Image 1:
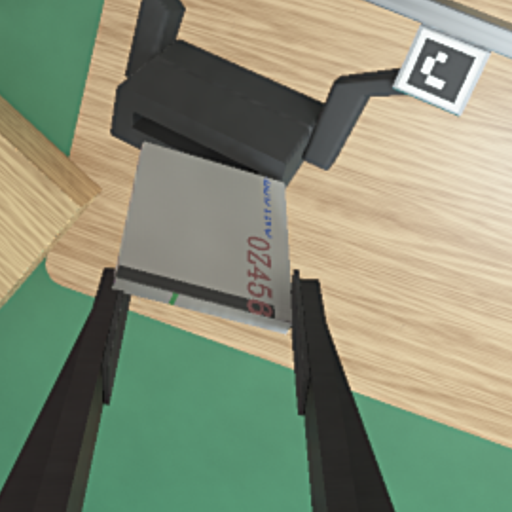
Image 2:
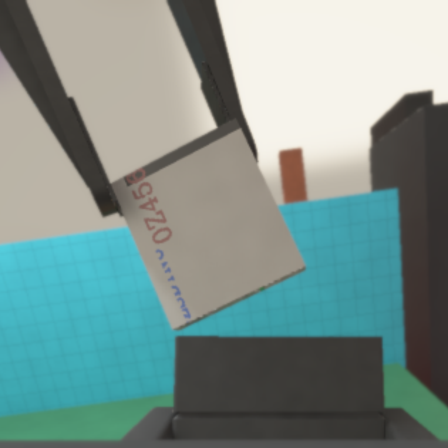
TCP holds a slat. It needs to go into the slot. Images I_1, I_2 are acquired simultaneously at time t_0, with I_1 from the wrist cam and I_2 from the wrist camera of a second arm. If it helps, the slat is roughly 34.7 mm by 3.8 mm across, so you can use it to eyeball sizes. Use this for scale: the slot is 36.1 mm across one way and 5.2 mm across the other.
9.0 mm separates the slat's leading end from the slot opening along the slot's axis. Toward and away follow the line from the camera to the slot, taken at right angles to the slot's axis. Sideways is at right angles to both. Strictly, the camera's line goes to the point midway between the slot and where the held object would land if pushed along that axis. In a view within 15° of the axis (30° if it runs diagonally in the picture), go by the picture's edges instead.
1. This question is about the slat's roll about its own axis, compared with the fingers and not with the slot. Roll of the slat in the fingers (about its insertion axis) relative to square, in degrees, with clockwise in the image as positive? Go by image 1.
16.9°
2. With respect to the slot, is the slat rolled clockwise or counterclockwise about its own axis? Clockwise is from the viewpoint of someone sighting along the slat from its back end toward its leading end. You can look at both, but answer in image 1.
Clockwise
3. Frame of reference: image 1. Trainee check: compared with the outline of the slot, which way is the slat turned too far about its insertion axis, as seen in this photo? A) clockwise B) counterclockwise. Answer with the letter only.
A
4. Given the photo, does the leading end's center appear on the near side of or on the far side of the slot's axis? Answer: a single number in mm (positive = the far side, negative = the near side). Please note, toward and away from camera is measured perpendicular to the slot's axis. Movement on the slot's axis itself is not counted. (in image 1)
-8
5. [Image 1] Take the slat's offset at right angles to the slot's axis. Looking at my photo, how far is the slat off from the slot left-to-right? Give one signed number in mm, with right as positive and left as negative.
+7 mm
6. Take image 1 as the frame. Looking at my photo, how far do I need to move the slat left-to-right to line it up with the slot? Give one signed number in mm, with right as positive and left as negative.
-7 mm
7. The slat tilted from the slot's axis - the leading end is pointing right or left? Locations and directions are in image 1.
Left
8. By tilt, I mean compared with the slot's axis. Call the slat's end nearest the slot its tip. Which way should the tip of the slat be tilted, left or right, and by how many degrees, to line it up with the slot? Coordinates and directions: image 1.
Right, 22.5 degrees
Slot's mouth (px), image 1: (192, 148)
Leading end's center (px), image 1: (212, 167)
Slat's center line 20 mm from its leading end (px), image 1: (208, 229)
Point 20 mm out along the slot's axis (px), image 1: (151, 192)
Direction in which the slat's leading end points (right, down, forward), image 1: [0.03, -0.56, 0.83]
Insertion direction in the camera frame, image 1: [0.43, -0.44, 0.79]
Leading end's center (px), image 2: (239, 300)
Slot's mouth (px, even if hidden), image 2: (278, 340)
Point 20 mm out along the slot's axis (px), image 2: (277, 262)
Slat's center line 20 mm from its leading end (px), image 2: (206, 226)
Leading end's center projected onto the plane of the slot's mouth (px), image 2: (239, 337)
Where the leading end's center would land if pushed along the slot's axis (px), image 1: (229, 148)
